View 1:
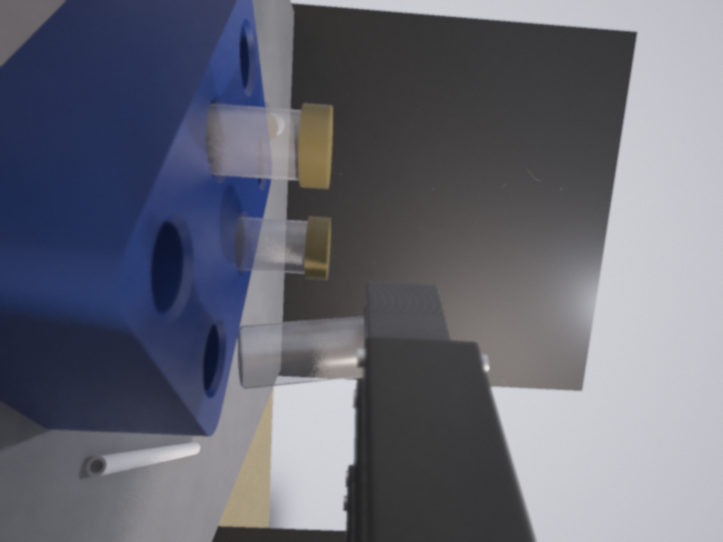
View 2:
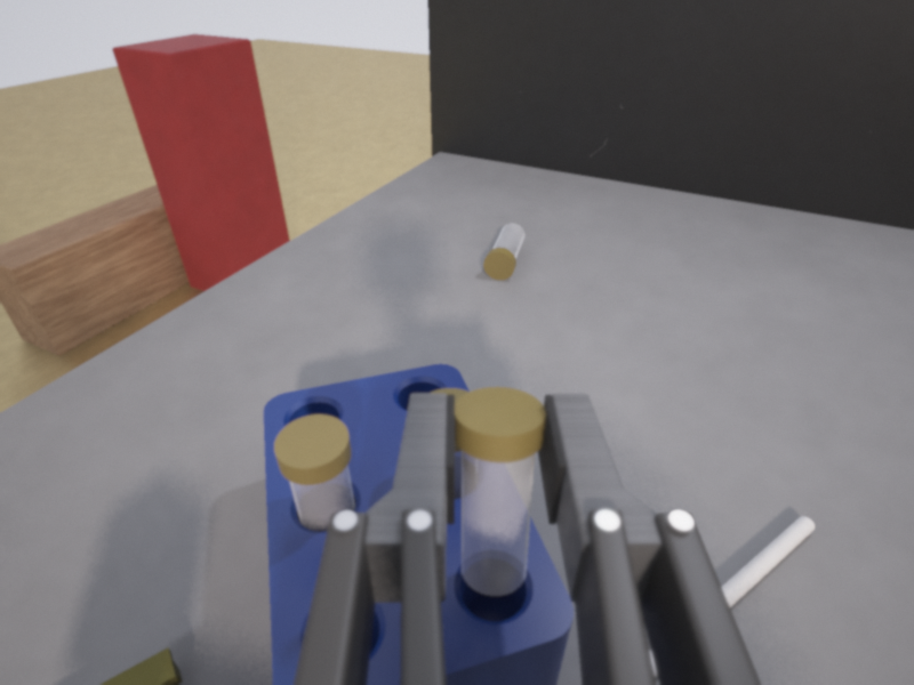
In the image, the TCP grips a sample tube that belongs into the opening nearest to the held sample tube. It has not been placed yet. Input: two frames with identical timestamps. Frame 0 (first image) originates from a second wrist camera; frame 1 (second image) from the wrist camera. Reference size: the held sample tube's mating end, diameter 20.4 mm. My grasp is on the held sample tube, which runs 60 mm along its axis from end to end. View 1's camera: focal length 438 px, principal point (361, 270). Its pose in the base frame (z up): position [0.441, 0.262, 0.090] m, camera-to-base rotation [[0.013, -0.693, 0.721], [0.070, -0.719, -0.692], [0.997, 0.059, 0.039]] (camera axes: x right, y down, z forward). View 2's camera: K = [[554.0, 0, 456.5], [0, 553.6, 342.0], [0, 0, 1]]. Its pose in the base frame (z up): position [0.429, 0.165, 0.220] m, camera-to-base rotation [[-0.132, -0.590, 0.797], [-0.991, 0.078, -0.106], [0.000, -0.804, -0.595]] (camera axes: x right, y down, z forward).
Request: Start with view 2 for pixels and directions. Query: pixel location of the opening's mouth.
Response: (493, 585)
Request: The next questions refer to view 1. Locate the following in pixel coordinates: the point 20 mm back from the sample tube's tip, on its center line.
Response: (302, 351)
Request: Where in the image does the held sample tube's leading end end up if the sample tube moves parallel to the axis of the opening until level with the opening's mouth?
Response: (215, 356)
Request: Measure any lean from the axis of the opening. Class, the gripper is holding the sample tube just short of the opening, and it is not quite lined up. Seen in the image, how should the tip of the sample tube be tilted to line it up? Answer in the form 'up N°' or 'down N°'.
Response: up 8°
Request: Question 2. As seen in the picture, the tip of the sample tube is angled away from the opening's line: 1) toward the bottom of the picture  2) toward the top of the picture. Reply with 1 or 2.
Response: 1
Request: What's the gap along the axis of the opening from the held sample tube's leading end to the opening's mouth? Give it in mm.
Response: 7.9 mm
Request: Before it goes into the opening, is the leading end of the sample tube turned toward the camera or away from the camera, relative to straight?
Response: toward
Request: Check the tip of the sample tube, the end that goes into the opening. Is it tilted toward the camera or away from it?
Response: Toward the camera
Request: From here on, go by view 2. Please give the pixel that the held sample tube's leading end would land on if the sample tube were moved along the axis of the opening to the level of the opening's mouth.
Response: (492, 584)
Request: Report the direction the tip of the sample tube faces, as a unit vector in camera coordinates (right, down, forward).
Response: [0.00, 0.90, 0.43]
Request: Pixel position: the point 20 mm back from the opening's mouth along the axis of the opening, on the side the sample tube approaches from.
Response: (496, 549)
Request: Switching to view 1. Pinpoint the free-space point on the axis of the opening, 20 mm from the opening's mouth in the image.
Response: (277, 360)
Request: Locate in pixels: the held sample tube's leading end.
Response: (240, 357)
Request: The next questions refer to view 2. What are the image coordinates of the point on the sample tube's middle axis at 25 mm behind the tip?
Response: (495, 509)
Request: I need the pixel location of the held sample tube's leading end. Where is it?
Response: (493, 570)
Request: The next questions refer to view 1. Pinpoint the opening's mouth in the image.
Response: (215, 357)
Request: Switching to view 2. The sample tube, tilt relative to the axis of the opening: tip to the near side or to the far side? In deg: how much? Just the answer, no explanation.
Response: 11° to the near side
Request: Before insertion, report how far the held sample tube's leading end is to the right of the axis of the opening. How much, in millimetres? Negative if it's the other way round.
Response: -0.3
